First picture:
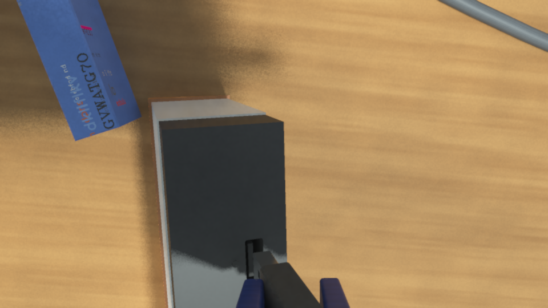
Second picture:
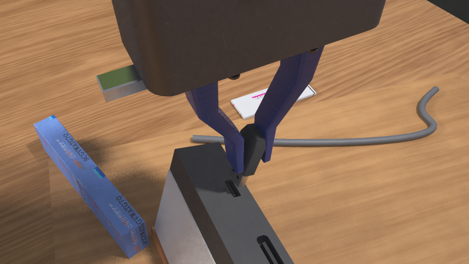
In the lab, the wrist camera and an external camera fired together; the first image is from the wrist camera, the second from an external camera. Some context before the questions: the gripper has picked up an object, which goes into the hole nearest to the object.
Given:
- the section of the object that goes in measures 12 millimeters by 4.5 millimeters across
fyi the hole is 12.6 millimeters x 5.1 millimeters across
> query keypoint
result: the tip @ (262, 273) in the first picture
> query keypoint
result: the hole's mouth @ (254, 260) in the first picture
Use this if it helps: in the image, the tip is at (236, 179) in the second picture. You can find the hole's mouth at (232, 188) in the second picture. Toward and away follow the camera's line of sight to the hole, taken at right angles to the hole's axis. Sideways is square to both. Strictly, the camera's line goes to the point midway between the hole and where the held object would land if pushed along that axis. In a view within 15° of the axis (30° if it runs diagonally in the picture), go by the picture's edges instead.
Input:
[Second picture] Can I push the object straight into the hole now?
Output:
Yes. It's lined up and straight, so push it straight in.
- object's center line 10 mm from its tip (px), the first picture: (273, 291)
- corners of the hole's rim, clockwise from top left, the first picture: (244, 240), (262, 237), (264, 280), (246, 283)
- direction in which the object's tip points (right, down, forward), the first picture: [-0.28, -0.19, 0.94]
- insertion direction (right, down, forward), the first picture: [-0.28, -0.18, 0.94]
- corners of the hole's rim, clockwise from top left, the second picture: (224, 181), (231, 179), (241, 195), (233, 197)
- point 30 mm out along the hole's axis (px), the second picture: (247, 152)
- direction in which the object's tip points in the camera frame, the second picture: [-0.27, 0.73, 0.63]
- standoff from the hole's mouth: 7.8 mm
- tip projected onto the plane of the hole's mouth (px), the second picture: (232, 188)
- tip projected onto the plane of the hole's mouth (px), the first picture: (254, 260)
